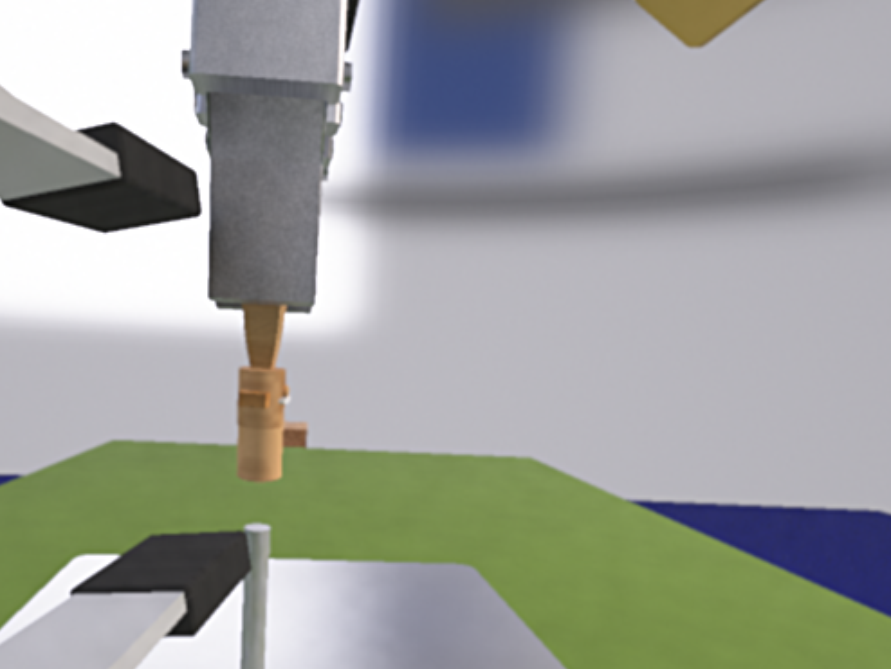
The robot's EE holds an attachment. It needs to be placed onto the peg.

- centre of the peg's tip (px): [257, 527]
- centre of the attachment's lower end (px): [258, 476]
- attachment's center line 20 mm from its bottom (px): [261, 387]
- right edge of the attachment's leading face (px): [280, 476]
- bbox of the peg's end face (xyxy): [244, 524, 270, 531]
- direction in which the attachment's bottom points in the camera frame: [-0.05, 0.98, 0.19]
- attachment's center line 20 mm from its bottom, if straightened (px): [261, 386]
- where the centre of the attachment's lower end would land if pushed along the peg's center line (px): [257, 527]
